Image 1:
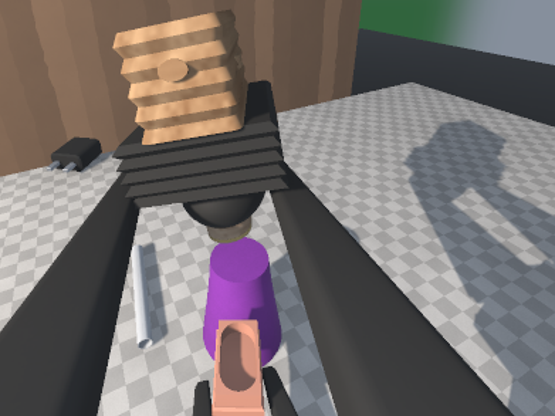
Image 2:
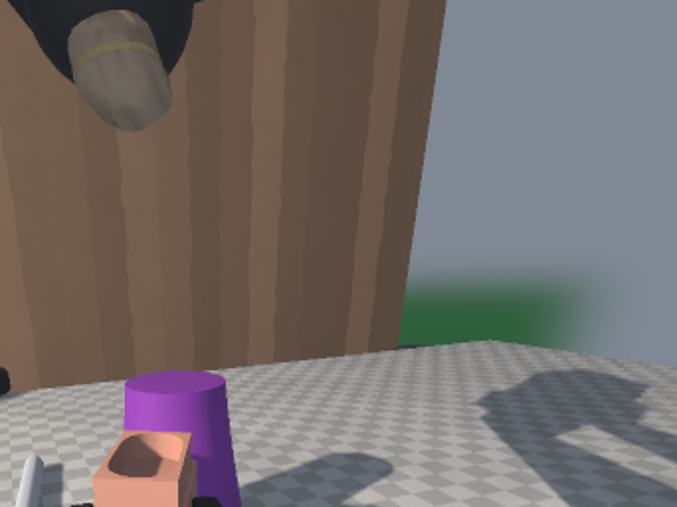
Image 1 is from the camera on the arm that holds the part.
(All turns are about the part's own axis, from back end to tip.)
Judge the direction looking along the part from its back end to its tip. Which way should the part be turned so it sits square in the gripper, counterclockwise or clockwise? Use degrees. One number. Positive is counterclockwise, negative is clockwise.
+9
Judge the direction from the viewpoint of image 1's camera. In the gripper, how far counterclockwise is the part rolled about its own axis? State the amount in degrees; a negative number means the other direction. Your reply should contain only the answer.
-9
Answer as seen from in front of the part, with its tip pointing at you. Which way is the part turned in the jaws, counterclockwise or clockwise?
Counterclockwise
